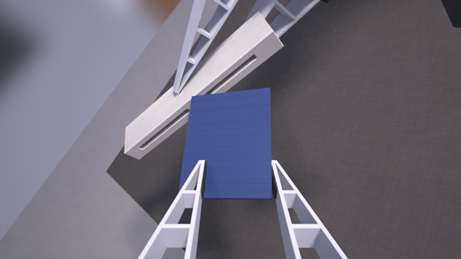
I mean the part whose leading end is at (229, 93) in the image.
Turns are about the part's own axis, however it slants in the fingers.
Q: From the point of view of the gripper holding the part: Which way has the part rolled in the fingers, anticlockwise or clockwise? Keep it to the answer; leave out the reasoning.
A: Anticlockwise

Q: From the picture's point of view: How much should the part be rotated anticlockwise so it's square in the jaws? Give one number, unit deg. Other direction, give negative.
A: -15

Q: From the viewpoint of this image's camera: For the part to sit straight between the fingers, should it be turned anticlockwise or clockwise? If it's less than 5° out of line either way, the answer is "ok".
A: Clockwise
